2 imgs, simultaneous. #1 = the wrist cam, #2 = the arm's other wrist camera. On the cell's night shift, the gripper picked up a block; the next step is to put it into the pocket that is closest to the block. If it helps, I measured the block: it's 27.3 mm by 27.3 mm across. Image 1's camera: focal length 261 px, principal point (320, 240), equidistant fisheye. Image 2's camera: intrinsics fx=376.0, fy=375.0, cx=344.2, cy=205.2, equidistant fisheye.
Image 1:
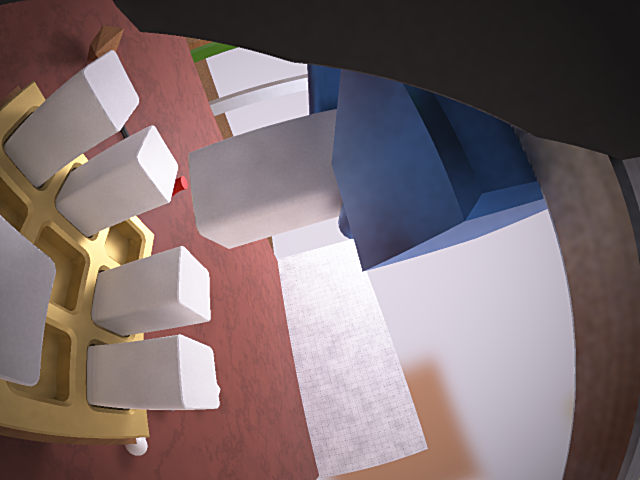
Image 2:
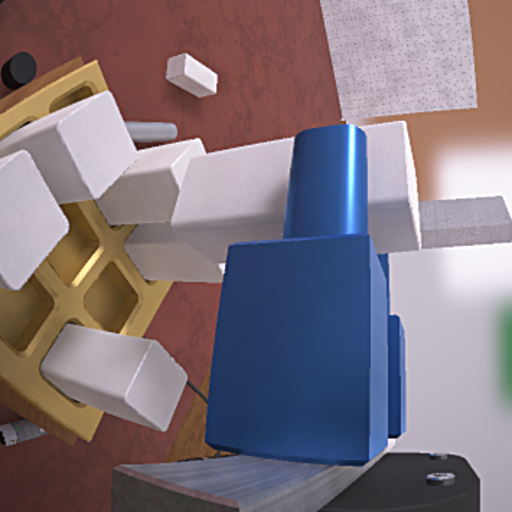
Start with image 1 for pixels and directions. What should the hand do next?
Twist the block 23° clockwise, as seen from its rear end. Move the block 2.2 mm down in the image and 7.6 mm toward the camera. Then push it straight in.
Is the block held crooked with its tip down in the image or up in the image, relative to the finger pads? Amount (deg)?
Down, 2°
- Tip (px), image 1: (208, 204)
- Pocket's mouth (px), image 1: (60, 267)
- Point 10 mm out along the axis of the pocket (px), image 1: (71, 262)
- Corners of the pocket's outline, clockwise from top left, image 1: (47, 221), (89, 256), (77, 313), (25, 282)
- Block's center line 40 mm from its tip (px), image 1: (326, 168)
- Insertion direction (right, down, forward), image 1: [-0.97, 0.26, -0.02]
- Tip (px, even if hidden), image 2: (203, 211)
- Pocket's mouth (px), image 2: (71, 240)
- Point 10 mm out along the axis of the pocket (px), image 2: (84, 239)
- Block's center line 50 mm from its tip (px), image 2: (353, 193)
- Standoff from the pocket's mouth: 77.4 mm
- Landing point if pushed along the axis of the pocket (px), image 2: (68, 222)
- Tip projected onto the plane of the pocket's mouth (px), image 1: (69, 258)
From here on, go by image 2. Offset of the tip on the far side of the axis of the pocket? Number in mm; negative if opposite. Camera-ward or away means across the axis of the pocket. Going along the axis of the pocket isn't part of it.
-1.4
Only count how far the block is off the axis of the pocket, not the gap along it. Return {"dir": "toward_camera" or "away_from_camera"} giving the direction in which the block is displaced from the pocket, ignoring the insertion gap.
{"dir": "toward_camera"}
